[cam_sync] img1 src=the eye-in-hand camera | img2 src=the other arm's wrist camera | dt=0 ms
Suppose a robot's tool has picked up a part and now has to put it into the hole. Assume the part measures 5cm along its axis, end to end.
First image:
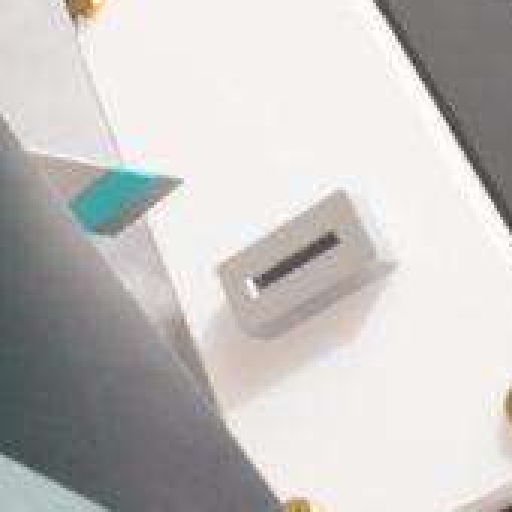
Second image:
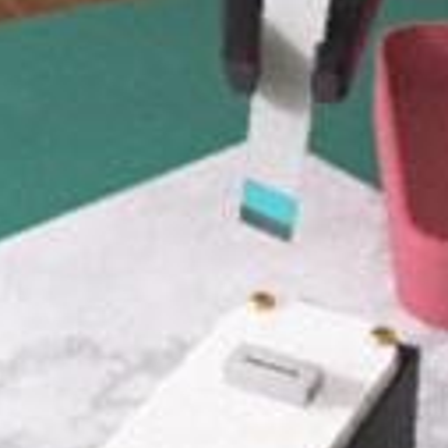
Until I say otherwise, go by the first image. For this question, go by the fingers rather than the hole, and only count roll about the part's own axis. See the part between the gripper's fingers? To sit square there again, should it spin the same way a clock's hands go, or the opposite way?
It should spin the opposite way to a clock's hands, by 20°.
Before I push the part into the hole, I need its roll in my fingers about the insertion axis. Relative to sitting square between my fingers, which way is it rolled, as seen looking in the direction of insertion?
Clockwise
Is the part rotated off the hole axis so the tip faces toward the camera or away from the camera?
Toward
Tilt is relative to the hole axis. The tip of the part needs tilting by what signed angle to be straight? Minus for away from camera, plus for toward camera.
-7°
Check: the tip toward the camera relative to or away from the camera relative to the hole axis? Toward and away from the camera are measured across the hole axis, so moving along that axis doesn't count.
Toward
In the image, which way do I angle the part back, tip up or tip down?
Tip down
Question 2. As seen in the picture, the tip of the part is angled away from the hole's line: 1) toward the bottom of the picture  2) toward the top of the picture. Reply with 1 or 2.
2
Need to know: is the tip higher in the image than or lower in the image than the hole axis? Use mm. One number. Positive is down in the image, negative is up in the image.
0.0
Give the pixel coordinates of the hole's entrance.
(292, 261)
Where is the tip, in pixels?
(147, 208)
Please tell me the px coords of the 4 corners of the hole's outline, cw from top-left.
(249, 280), (331, 229), (338, 242), (254, 292)
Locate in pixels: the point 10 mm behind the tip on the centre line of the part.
(75, 194)
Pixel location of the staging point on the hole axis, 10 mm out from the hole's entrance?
(244, 244)
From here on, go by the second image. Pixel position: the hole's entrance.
(272, 365)
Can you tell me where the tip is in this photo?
(264, 232)
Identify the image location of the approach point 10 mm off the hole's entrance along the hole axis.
(270, 324)
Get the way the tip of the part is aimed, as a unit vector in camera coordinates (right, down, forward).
[-0.16, 0.70, 0.70]
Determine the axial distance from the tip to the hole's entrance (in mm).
30.1
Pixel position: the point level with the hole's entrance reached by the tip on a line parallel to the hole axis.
(270, 360)
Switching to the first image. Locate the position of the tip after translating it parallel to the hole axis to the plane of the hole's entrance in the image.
(303, 266)
